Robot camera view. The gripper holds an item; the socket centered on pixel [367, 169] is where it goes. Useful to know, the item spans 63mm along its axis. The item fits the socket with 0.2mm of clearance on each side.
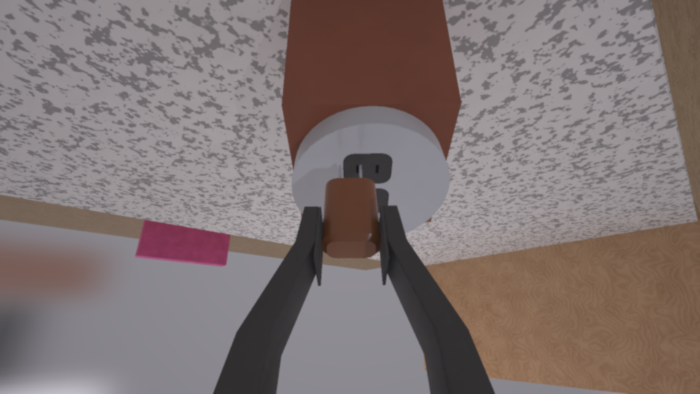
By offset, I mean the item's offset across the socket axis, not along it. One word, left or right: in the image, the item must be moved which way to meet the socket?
right
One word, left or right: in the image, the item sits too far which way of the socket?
left
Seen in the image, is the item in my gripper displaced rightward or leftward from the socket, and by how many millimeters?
Leftward, 11.1 mm
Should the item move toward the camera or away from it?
away
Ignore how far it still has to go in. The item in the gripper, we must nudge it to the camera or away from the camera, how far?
Away from the camera, 5.3 mm.
